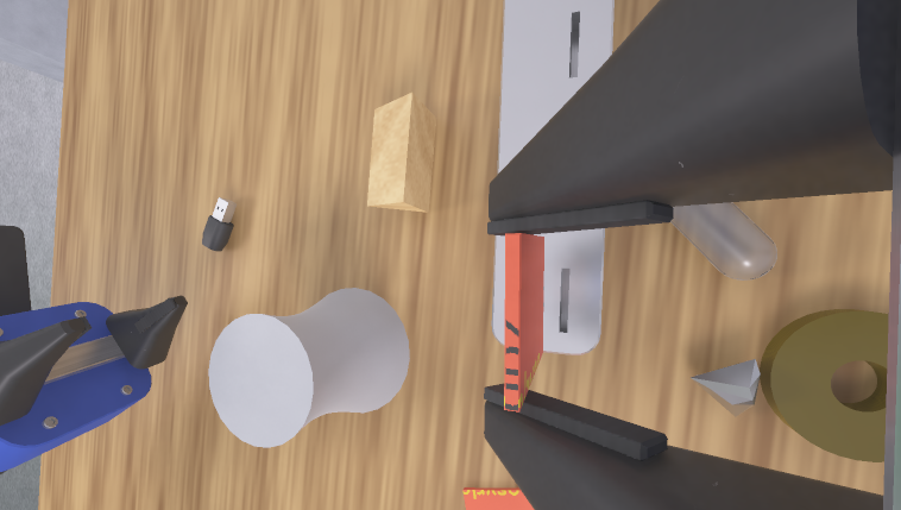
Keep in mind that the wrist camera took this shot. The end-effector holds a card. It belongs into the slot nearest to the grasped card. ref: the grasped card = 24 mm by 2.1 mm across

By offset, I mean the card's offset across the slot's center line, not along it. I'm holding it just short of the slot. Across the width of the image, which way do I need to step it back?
To the right.

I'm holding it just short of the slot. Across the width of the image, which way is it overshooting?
To the left.

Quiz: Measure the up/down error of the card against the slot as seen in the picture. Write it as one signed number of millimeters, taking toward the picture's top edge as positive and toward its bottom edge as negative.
+5.4 mm

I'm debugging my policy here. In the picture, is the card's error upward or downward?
Upward

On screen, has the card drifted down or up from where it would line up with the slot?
Up

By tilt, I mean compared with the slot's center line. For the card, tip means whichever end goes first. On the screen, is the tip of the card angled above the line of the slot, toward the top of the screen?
Yes
